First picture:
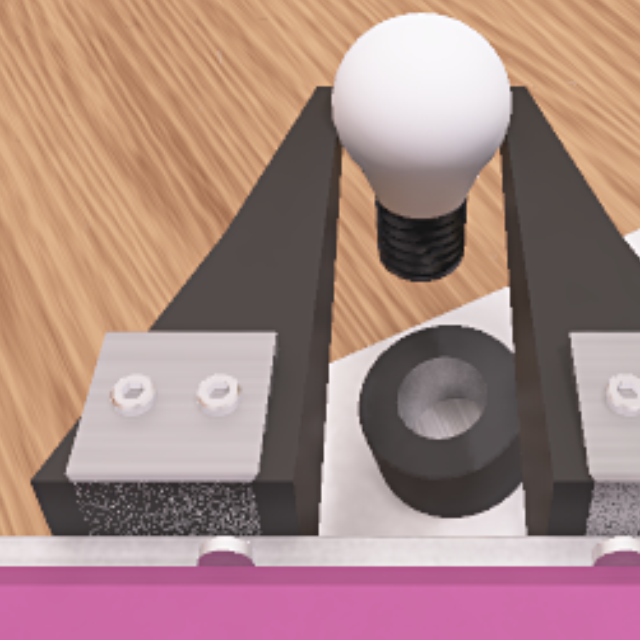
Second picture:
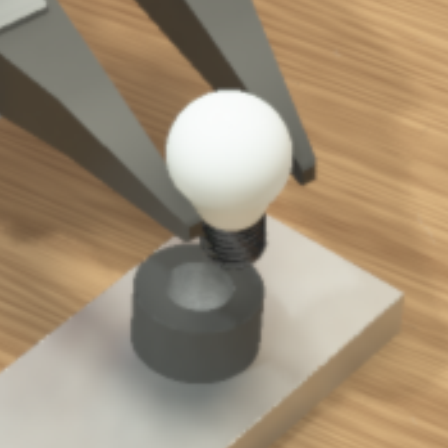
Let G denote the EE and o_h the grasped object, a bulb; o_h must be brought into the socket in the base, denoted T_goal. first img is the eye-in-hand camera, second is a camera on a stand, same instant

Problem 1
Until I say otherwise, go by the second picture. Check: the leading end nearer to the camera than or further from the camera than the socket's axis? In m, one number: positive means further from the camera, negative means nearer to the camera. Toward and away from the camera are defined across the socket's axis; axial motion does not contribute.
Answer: -0.0110
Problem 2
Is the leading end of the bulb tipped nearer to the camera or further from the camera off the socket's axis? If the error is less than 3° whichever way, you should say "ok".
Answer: Further
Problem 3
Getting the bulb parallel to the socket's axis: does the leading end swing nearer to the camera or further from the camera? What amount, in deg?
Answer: Nearer, 11.9°
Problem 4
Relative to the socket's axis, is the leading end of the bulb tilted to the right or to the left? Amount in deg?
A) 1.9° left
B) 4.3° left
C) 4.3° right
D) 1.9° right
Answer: C
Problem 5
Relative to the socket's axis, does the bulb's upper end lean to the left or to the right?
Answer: Left
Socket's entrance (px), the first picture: (441, 396)
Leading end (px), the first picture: (421, 251)
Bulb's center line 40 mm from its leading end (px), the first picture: (421, 41)
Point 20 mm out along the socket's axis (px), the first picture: (420, 331)
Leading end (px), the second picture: (233, 243)
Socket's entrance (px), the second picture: (198, 286)
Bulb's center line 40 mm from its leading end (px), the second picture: (227, 121)
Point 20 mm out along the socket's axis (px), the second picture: (203, 215)
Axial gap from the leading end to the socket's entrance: 0.0226 m
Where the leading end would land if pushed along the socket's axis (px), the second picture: (226, 324)
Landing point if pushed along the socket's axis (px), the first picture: (444, 329)
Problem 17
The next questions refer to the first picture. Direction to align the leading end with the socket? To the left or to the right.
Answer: Left
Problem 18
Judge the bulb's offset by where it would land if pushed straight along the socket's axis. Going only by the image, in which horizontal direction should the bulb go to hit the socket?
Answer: Leftward
